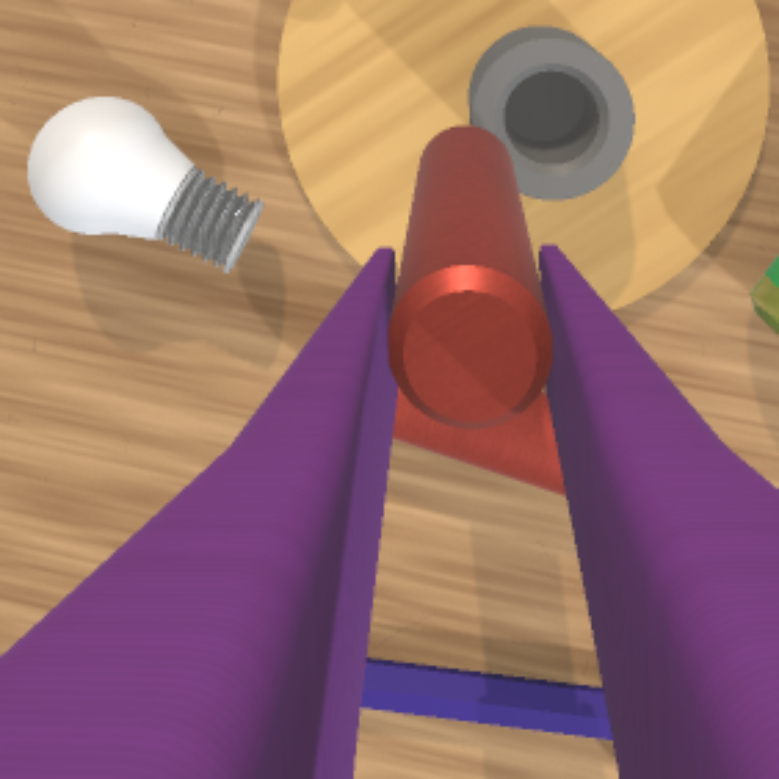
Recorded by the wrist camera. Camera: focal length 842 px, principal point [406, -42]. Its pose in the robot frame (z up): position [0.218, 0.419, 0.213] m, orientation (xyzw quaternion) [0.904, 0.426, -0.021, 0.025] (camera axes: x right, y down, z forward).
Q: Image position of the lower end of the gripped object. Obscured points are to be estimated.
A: [465, 169]
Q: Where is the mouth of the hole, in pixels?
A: [552, 119]
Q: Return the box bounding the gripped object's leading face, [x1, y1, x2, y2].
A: [429, 133, 502, 206]
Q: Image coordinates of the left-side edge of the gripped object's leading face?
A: [429, 168]
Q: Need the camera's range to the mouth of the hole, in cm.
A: 16.9 cm
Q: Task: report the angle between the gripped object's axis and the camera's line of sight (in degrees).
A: 15
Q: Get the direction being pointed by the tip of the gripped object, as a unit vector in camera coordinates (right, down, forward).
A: [0.07, -0.02, 1.00]
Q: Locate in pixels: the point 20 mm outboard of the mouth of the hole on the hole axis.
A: [565, 145]
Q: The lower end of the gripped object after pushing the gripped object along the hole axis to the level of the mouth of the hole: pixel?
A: [465, 167]
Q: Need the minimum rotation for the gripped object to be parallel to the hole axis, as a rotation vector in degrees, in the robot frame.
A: [0, 0, 0]
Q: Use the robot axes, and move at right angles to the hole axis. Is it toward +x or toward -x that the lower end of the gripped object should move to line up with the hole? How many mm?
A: 3 mm +x
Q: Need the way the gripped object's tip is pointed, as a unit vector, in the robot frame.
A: [0.01, 0.00, -1.00]
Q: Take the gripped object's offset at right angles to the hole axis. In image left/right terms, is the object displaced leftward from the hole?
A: Yes
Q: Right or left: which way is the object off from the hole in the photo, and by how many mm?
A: Left, 17 mm
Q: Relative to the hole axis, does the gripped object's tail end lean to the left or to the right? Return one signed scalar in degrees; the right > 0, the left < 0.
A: 0
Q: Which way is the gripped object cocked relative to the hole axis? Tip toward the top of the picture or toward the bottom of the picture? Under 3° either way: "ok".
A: ok
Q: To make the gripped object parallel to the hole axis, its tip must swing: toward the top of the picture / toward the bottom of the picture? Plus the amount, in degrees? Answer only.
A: 0°
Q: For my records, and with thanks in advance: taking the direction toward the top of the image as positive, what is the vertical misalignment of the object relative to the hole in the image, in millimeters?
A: -9 mm
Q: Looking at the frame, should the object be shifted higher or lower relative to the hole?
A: Higher
